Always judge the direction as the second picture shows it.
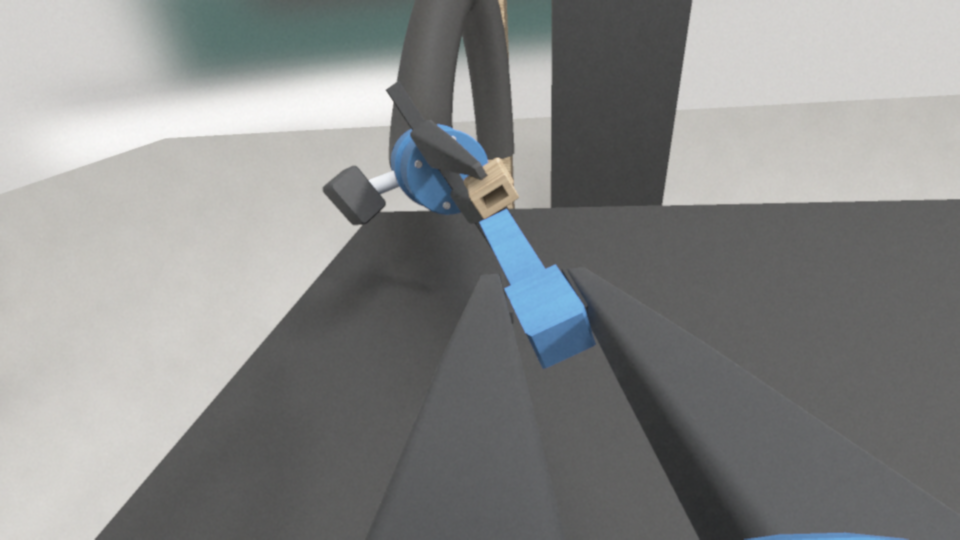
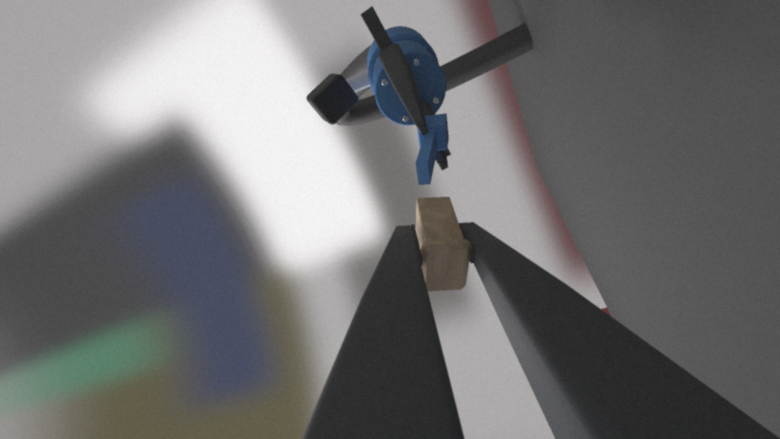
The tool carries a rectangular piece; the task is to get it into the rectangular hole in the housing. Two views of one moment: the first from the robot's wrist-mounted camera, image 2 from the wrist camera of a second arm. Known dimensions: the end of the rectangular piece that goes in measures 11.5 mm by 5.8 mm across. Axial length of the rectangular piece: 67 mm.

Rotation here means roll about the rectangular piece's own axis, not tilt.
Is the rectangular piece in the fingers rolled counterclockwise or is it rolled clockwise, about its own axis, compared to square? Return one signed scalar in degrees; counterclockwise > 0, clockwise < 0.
-19.1
